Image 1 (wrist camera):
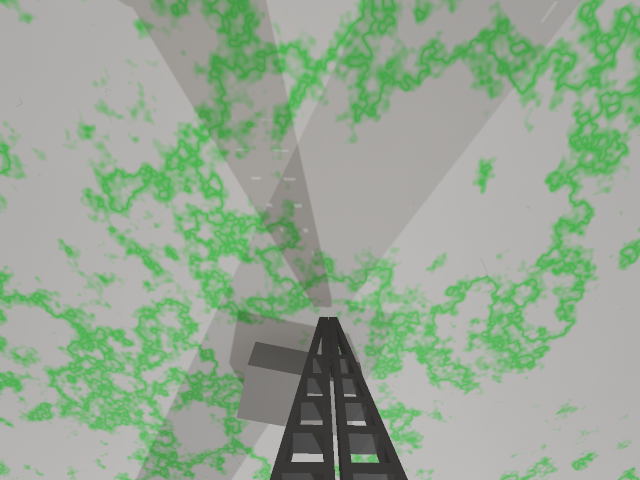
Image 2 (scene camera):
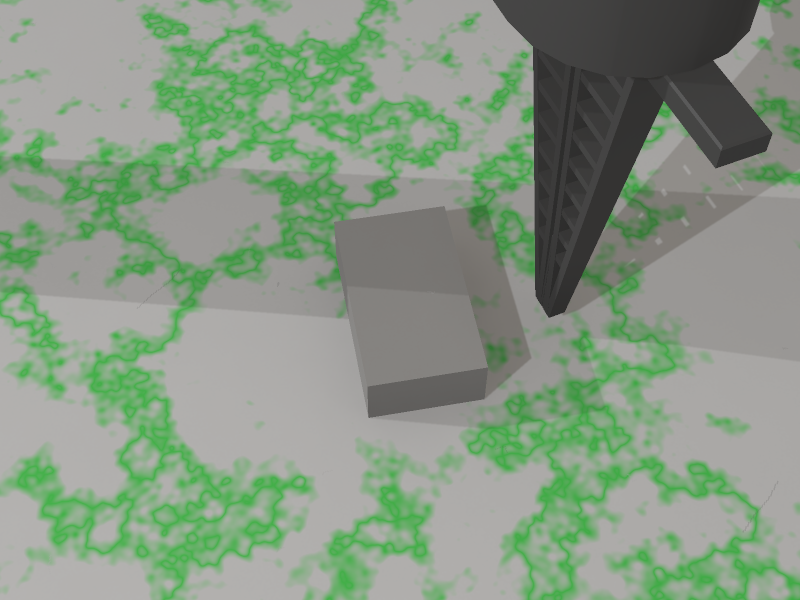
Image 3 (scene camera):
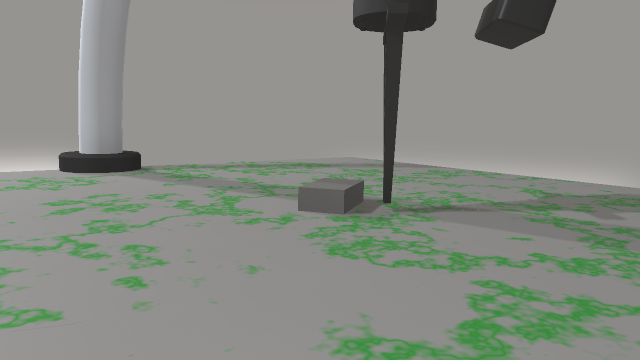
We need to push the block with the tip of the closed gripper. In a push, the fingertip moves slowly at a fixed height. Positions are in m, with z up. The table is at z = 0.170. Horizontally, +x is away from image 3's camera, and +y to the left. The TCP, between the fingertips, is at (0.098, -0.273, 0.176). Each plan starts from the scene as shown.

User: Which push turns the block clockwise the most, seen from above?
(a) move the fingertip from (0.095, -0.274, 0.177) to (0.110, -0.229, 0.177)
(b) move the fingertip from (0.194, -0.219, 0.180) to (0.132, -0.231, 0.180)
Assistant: (a)

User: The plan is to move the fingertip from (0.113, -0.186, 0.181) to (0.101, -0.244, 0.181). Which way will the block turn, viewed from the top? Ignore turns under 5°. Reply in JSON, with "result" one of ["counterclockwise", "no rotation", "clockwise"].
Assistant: {"result": "counterclockwise"}

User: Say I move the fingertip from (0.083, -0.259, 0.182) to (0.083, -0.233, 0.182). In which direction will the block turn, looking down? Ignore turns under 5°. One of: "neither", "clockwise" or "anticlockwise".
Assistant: clockwise
